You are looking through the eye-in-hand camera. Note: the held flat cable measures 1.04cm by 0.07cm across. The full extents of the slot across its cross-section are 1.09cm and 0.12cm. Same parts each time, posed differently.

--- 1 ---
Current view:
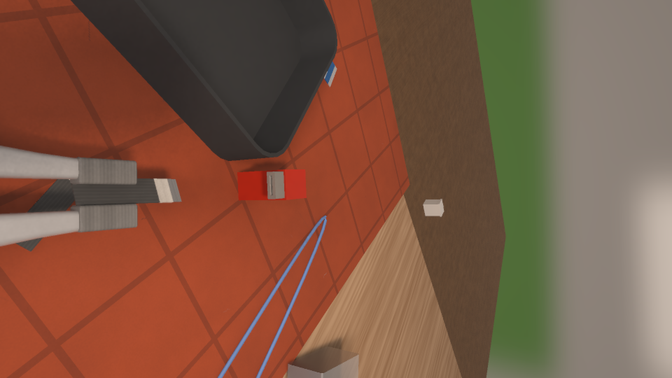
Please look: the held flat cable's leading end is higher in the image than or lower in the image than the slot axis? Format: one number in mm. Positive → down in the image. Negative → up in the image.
0.1
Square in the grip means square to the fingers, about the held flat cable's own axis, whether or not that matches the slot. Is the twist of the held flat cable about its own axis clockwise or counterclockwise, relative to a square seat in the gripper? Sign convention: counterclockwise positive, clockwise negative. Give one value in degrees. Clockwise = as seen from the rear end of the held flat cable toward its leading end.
22
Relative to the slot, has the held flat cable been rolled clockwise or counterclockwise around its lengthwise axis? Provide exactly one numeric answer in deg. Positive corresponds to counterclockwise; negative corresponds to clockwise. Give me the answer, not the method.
22
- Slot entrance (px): (271, 185)

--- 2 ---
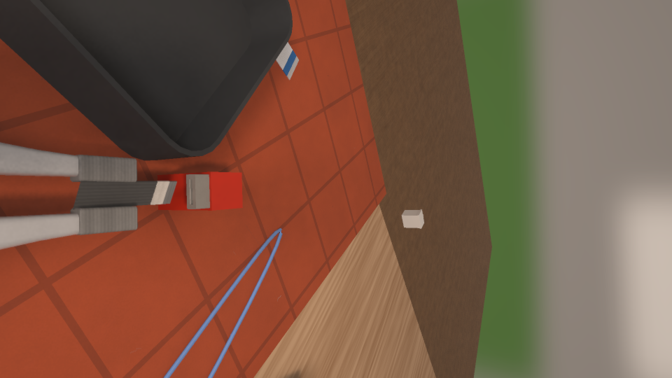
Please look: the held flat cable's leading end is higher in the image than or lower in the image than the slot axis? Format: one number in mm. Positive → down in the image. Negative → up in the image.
0.0
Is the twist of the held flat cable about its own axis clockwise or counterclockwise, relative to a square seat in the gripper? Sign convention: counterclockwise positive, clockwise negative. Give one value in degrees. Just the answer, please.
-26
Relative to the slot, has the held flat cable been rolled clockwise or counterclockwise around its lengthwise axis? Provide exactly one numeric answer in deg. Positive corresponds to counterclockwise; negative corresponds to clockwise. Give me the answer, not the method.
-26
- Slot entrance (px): (191, 191)

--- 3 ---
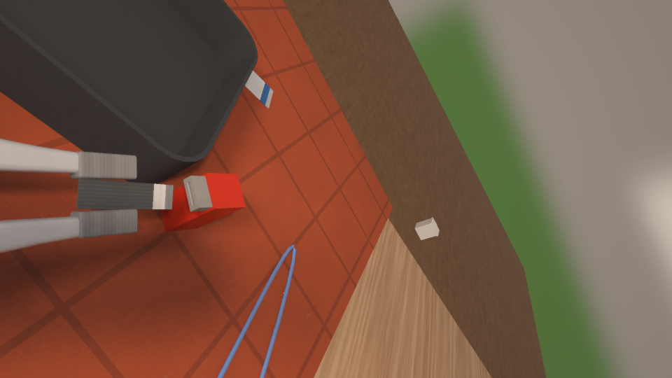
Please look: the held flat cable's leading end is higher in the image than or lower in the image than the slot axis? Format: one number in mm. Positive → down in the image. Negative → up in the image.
1.5
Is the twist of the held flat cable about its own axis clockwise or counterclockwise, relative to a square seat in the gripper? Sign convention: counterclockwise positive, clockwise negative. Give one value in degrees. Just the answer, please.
-3
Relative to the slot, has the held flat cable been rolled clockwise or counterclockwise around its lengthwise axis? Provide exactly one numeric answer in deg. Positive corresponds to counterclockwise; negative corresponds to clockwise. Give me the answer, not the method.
-20
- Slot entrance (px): (190, 193)

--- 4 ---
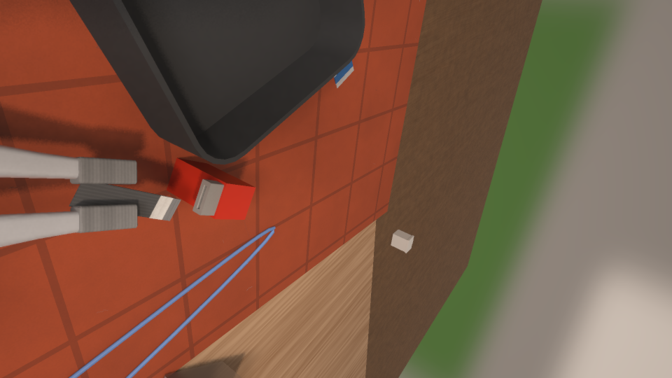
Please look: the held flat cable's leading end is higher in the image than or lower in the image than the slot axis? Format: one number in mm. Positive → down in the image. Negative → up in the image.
6.4
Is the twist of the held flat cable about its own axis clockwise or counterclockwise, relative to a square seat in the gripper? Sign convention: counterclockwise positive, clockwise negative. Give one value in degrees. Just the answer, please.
-29
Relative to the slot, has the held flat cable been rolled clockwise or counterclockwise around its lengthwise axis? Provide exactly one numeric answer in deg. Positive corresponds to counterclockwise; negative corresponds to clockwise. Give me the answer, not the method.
-7
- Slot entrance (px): (201, 197)

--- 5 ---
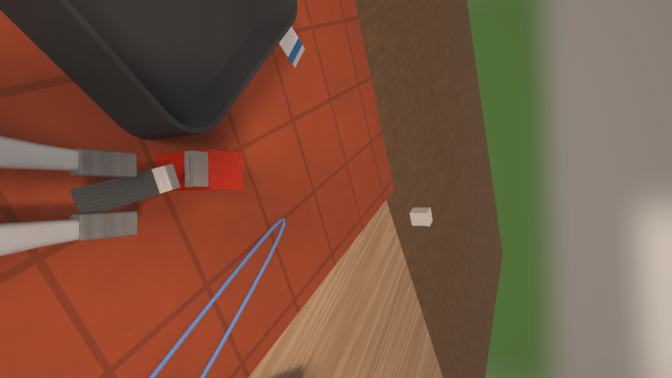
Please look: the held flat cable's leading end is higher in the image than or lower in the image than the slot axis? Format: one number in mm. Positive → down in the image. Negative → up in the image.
3.1
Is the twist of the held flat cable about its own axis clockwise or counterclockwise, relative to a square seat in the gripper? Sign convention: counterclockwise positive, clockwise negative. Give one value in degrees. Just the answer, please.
6
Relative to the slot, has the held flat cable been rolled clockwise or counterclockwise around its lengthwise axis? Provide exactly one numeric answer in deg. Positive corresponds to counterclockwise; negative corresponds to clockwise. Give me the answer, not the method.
6
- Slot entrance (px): (189, 168)

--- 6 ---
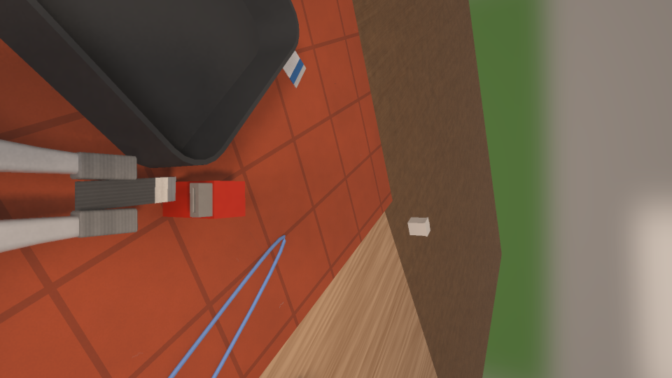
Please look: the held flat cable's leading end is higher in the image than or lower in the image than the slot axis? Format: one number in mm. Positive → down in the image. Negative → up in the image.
-5.1
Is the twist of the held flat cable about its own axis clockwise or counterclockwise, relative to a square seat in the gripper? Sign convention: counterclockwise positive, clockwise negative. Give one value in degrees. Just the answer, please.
-8
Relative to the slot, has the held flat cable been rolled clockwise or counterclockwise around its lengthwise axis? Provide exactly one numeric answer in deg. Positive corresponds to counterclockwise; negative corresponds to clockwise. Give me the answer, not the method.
-8
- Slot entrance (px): (194, 200)

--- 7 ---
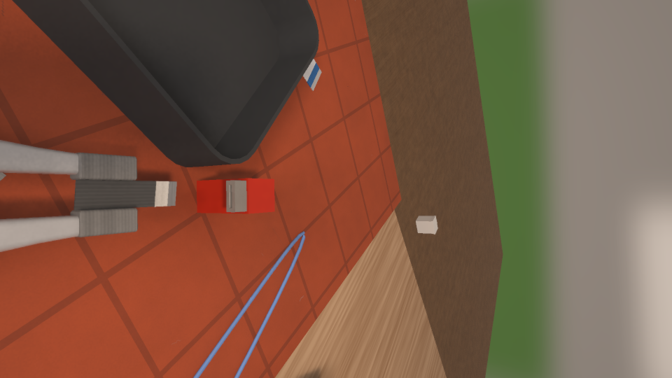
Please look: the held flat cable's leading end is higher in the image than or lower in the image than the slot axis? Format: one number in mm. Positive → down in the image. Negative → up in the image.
-1.7
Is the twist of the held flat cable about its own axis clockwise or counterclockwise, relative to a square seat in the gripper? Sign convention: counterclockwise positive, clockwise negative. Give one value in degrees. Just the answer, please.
-7
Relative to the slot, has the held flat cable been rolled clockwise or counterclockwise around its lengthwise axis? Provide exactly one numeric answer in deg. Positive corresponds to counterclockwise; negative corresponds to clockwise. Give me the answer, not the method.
-7
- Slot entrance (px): (230, 196)

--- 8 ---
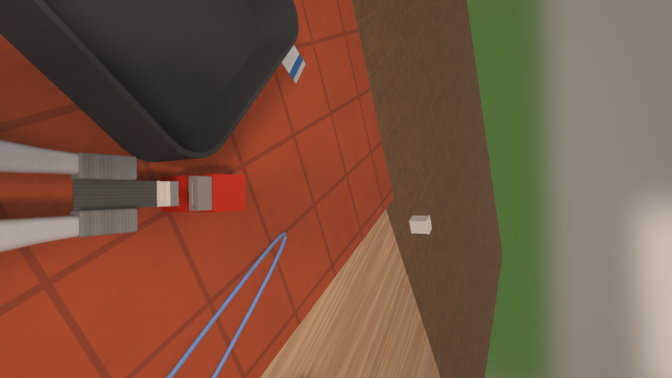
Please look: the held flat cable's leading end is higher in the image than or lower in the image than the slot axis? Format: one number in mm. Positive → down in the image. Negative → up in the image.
0.0
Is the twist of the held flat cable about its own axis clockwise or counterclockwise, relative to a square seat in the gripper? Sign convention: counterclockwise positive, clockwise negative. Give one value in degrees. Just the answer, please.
0
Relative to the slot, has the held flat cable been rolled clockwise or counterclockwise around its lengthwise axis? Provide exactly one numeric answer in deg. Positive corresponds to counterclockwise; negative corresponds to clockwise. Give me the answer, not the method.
0
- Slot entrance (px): (193, 193)
